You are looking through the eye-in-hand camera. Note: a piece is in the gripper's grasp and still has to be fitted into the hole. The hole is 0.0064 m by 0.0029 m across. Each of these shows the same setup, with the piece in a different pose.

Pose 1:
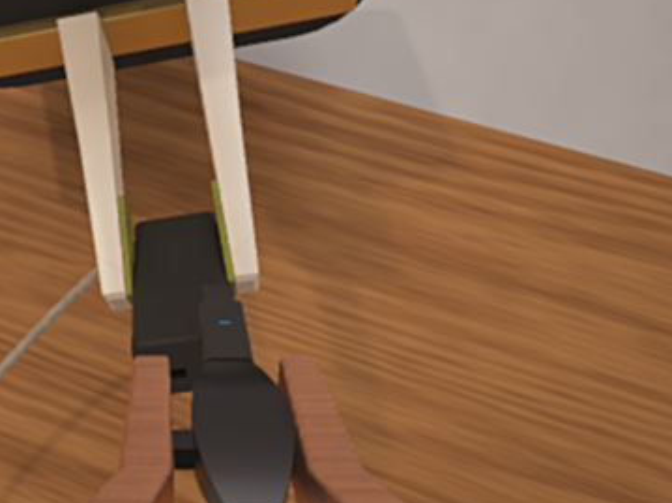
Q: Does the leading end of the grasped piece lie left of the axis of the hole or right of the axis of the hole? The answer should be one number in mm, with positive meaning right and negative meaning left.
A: 11.1
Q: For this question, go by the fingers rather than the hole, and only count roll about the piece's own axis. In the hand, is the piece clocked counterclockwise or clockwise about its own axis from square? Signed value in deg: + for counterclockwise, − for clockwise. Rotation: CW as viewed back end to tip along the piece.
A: 0
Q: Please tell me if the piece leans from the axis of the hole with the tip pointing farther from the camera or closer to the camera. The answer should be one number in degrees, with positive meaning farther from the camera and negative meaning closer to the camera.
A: 0
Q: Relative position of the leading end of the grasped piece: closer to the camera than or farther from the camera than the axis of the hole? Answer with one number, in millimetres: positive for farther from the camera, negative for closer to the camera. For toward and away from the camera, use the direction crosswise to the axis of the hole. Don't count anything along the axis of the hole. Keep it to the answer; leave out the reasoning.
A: -23.4
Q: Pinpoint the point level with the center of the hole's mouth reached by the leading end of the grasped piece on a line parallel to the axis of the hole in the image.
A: (216, 287)

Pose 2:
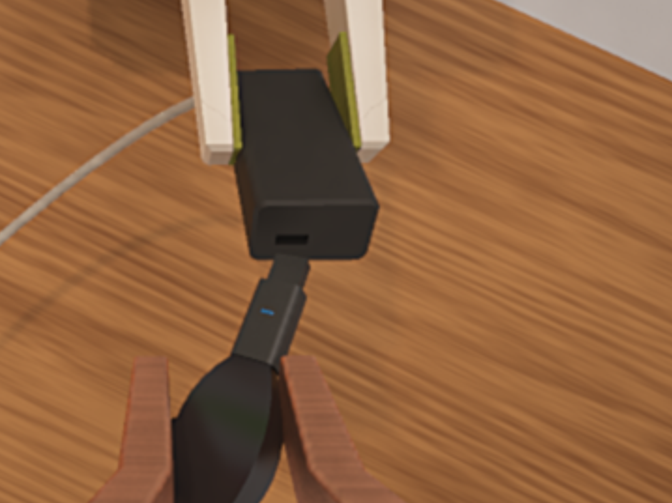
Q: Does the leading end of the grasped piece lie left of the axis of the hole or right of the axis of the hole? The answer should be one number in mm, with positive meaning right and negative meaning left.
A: -0.5
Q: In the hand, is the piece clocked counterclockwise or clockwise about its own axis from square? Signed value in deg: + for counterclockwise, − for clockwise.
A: 27
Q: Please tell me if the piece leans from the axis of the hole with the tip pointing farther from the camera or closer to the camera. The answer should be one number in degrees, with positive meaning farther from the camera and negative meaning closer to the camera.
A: -11
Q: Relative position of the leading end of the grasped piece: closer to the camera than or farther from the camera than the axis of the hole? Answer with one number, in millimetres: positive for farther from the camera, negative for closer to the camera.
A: -1.4
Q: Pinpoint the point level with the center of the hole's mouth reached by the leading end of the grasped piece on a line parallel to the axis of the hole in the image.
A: (287, 235)

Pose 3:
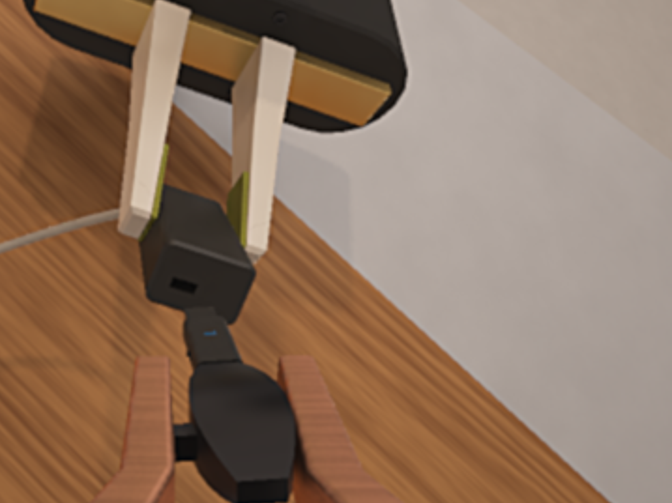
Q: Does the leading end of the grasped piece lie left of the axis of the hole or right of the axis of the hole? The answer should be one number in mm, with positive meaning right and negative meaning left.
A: 1.6
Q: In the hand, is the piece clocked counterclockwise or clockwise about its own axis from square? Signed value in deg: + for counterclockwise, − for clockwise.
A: 0
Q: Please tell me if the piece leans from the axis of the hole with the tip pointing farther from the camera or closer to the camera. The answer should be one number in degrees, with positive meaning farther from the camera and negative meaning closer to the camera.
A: -1
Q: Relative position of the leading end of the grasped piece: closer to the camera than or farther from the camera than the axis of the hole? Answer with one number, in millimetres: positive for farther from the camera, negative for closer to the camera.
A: -2.5
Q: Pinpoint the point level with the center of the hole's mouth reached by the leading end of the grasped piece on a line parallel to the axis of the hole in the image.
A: (187, 274)

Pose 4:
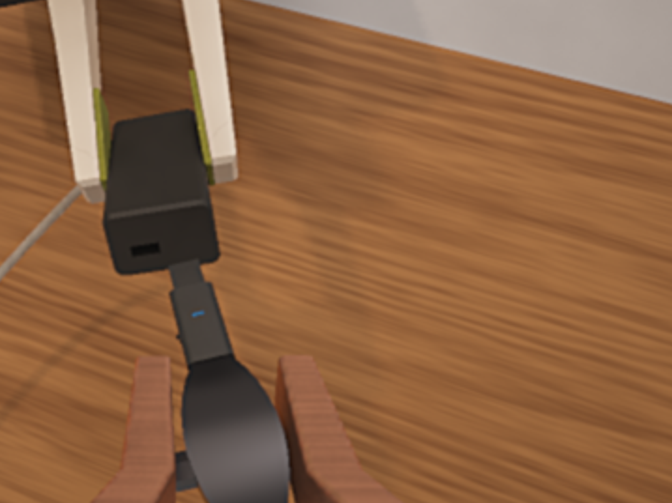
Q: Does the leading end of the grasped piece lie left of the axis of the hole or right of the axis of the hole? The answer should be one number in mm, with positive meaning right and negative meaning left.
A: 7.7
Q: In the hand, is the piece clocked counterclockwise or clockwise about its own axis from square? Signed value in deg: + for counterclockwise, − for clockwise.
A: 8
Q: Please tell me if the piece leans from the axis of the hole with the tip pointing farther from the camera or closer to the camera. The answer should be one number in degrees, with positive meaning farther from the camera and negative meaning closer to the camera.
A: -17
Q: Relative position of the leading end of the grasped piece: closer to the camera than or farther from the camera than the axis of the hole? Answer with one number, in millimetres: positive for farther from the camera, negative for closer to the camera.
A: -3.3
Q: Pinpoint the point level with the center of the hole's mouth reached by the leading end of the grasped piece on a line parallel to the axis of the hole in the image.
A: (181, 235)

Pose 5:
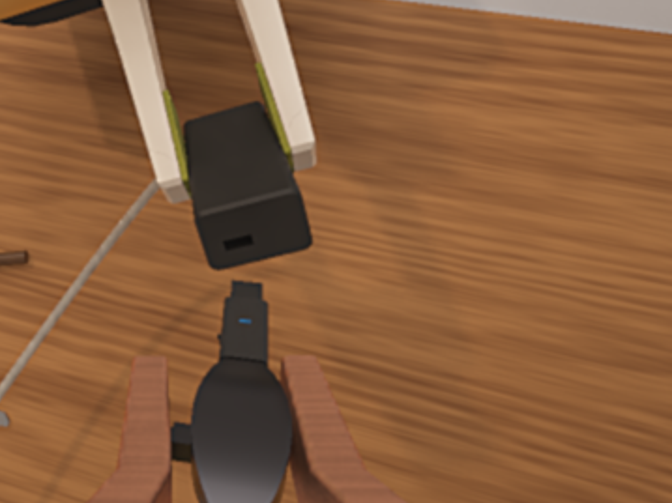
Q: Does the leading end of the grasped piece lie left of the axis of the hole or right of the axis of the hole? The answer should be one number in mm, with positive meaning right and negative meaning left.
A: -0.3
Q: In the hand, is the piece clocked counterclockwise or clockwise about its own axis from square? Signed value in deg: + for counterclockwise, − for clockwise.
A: 0
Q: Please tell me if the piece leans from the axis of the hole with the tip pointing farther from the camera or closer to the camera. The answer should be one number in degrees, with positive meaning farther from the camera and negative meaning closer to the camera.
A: -1
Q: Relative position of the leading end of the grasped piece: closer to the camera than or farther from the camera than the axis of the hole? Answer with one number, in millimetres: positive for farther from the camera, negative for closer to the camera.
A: 1.3
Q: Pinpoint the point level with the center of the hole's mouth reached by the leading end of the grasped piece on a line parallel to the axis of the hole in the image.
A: (238, 247)

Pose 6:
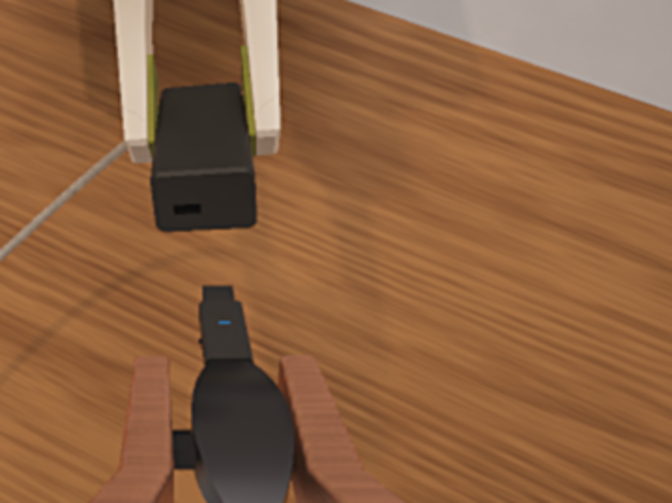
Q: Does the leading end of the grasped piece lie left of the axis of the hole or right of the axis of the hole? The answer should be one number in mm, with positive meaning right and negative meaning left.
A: 6.1
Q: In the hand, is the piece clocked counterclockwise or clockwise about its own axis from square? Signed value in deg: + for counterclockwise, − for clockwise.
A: 0
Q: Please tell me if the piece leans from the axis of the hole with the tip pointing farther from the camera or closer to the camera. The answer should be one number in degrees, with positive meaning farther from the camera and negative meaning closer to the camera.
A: 2
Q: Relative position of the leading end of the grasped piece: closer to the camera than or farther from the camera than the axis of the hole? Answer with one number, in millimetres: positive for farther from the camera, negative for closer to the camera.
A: 5.6
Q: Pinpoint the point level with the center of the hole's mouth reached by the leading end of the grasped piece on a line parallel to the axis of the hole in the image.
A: (214, 229)
